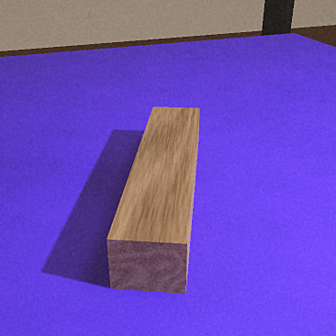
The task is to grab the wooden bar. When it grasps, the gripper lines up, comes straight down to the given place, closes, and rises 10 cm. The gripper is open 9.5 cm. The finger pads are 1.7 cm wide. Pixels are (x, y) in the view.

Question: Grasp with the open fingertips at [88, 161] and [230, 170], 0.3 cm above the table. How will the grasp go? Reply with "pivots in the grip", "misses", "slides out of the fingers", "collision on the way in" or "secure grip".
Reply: secure grip
